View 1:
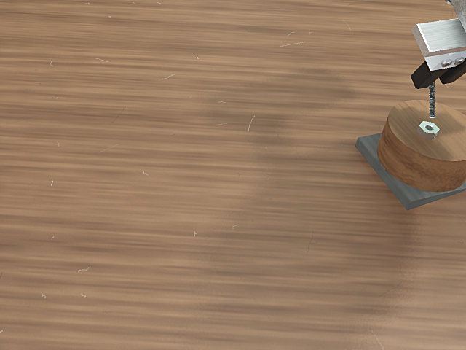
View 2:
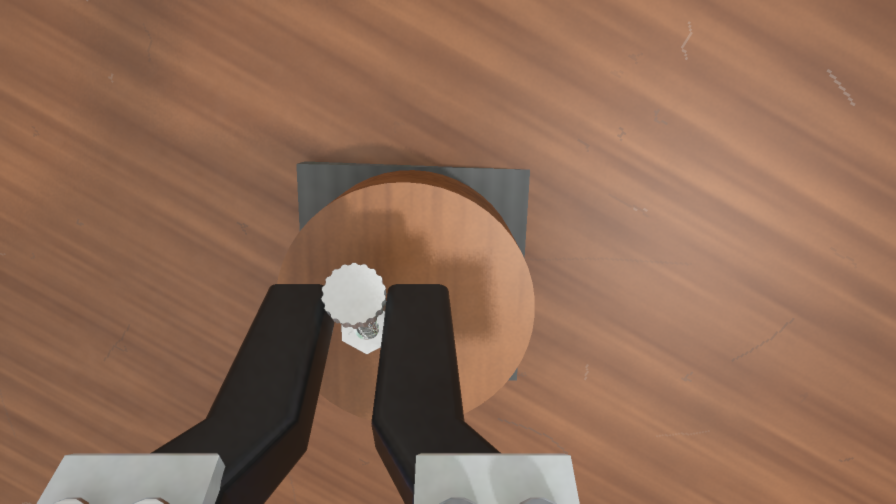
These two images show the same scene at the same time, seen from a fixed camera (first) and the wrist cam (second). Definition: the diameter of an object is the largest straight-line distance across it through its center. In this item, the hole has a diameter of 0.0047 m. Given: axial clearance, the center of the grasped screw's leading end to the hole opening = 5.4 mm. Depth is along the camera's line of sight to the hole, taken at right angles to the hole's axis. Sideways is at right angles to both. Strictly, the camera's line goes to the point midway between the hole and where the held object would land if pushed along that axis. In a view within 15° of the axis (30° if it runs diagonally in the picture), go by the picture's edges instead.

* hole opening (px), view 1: (429, 127)
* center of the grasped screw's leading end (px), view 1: (432, 117)
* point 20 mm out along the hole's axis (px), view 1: (440, 100)
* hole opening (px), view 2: (366, 328)
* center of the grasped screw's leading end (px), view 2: (369, 330)
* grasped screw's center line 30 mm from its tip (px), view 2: (354, 294)
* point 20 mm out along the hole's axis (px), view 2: (349, 372)
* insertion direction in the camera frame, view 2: [0.00, -0.26, 0.97]
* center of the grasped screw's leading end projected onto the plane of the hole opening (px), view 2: (372, 320)
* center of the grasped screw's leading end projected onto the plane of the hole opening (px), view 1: (429, 125)
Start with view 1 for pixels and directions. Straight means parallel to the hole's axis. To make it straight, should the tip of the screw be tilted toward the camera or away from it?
The tip should be tilted 26° away from the camera.
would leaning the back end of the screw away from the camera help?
no
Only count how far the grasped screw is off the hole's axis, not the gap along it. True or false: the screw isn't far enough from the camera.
False
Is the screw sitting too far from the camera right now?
Yes
